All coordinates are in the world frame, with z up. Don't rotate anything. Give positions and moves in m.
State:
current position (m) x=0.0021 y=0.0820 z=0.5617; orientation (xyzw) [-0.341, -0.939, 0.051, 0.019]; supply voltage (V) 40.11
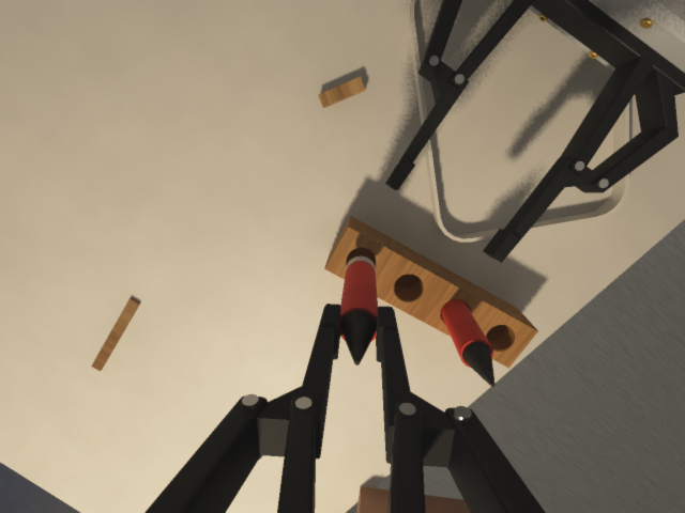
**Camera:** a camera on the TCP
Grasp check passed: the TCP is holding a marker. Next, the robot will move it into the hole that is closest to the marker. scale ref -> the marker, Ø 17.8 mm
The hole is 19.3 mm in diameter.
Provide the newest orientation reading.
[-0.341, -0.939, 0.051, 0.019]
